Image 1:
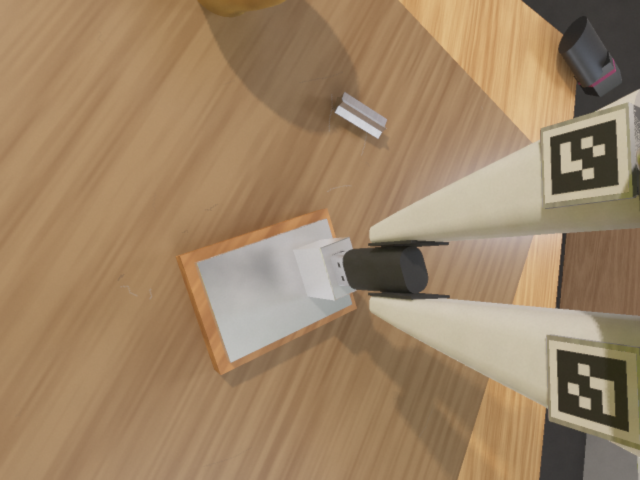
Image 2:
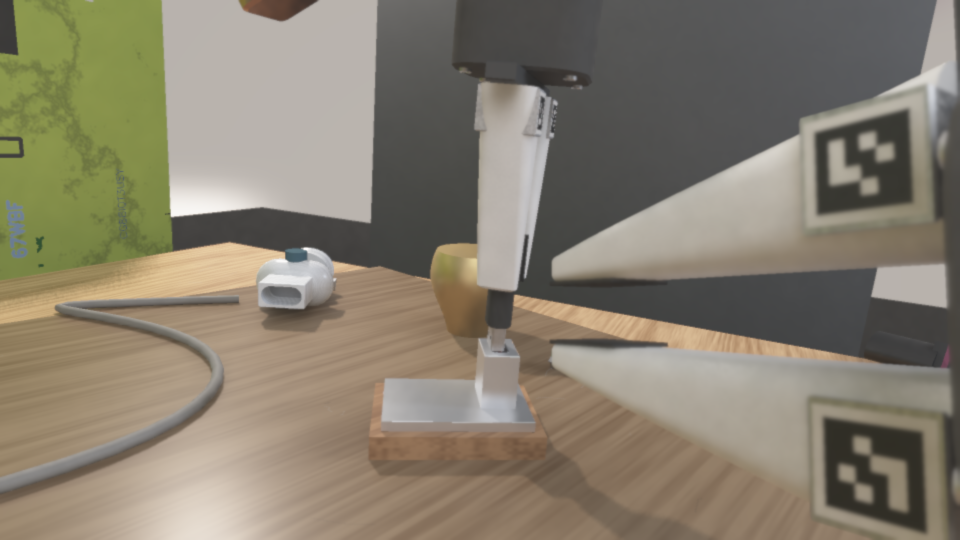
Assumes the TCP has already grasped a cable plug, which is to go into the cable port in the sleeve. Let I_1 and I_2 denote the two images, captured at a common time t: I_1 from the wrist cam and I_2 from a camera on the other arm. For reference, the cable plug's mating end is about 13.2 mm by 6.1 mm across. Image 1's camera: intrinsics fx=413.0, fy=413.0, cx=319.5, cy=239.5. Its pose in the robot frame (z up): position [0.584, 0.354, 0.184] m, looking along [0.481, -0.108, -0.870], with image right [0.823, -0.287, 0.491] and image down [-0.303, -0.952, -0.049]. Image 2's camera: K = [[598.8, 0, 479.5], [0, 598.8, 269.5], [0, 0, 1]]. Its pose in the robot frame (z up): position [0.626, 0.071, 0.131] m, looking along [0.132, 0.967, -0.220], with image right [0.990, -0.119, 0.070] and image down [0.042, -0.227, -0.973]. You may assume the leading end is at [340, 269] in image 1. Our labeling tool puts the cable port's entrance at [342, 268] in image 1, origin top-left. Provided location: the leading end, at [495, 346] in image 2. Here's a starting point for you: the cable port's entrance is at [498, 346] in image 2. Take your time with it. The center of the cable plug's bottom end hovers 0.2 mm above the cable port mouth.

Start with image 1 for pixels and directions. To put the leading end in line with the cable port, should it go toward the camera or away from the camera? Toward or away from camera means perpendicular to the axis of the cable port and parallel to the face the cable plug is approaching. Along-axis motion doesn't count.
away
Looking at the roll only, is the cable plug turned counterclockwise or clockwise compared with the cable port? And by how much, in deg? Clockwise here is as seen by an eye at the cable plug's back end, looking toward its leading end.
0.0°
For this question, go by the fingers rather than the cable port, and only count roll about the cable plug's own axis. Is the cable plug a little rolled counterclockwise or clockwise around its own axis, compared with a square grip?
counterclockwise
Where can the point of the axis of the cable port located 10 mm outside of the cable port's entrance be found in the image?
[356, 268]
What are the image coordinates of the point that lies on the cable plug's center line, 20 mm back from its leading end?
[369, 269]
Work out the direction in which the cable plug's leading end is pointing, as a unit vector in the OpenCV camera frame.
[-0.51, 0.06, 0.86]
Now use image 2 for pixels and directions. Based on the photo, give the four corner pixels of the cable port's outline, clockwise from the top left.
[489, 341], [503, 341], [508, 352], [493, 352]
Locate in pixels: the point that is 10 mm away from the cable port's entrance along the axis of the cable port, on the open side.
[500, 325]
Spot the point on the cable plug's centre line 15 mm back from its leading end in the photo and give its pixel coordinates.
[498, 314]
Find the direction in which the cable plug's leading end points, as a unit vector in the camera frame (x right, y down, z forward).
[-0.09, 0.97, 0.22]
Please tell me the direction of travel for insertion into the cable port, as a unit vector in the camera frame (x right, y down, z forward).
[-0.07, 0.97, 0.22]
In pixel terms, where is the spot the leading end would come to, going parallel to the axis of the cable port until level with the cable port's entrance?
[495, 346]
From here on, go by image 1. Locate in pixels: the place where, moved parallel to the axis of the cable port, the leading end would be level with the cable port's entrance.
[339, 269]
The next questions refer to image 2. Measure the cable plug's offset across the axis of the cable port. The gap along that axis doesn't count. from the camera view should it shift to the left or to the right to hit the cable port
to the right
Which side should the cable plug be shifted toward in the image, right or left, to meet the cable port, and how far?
Right, 1.5 mm
